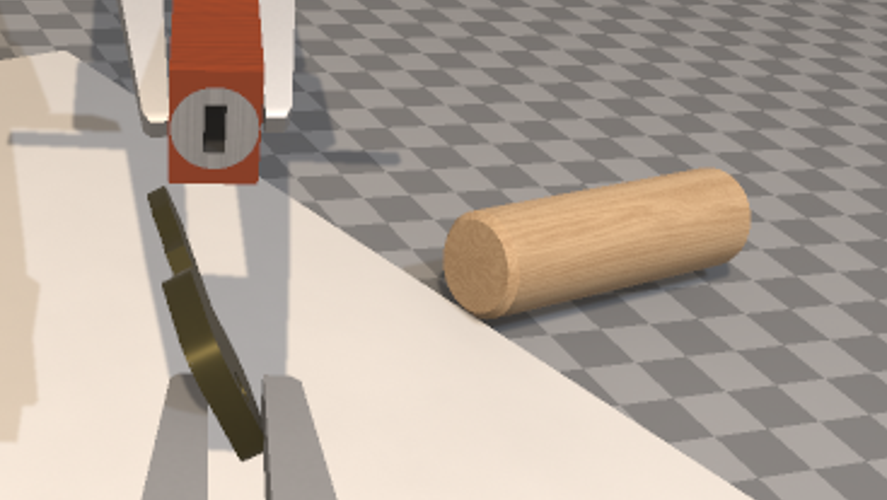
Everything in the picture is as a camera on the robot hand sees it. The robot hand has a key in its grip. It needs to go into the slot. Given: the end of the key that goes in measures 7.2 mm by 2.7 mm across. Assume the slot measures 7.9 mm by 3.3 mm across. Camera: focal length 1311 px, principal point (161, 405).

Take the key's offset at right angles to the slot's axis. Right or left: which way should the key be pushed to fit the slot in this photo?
It should be pushed to the right.

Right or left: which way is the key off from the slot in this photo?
It's off to the left.

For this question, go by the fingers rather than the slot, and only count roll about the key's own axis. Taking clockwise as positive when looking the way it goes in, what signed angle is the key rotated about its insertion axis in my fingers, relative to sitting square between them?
-24.4°

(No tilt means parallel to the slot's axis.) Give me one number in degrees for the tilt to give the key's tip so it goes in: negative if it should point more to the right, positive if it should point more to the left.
-11.2°

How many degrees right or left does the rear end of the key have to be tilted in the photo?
11.2° left.

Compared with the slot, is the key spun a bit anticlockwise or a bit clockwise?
anticlockwise
